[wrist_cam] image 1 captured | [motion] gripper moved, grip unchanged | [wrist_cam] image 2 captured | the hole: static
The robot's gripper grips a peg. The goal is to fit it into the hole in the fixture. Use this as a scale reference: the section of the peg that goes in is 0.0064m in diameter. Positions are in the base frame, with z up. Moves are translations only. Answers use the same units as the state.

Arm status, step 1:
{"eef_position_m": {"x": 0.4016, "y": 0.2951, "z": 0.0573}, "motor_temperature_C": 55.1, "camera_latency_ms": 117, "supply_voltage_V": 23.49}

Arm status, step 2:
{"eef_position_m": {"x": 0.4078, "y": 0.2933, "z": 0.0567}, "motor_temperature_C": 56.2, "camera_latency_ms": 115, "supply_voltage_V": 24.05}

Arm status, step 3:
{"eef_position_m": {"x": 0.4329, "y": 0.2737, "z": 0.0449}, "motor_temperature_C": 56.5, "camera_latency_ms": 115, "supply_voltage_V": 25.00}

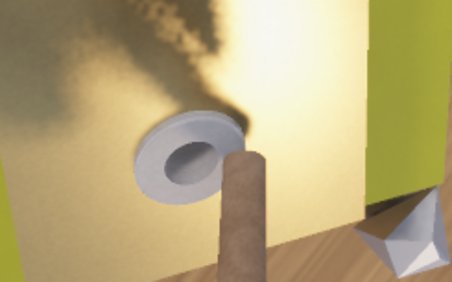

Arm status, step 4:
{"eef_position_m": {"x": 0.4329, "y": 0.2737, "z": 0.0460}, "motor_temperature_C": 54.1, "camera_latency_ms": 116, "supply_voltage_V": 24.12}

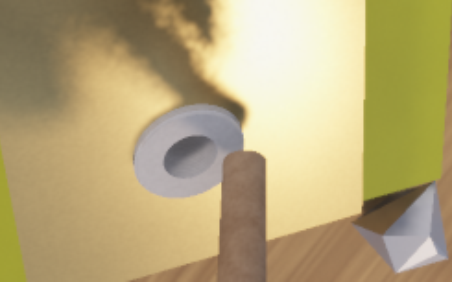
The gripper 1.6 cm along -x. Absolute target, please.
{"x": 0.4169, "y": 0.2737, "z": 0.0460}
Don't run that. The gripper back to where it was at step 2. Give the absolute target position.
{"x": 0.4078, "y": 0.2933, "z": 0.0567}
